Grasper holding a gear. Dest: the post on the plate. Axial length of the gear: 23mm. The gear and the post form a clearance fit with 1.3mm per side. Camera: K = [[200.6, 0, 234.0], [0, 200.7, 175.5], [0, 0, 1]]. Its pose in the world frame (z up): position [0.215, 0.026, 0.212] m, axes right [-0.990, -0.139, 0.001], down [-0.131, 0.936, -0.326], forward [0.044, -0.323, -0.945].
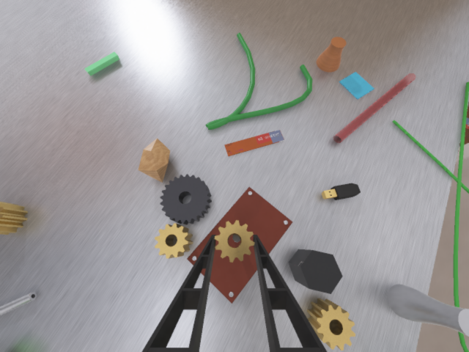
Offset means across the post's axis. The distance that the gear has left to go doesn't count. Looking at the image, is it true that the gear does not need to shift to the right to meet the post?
No
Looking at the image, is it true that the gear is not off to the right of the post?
Yes
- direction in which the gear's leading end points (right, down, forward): [0.00, 0.33, 0.95]
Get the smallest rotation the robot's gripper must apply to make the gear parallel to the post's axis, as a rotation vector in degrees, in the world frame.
[0, 0, 0]
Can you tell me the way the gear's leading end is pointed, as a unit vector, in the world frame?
[0.00, 0.00, -1.00]
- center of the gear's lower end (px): (234, 241)
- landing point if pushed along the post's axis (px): (234, 241)
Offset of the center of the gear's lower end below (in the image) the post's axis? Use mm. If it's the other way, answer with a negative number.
3
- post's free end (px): (237, 237)
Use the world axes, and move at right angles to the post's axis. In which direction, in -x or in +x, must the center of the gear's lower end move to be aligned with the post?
-x
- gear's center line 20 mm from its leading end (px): (234, 240)
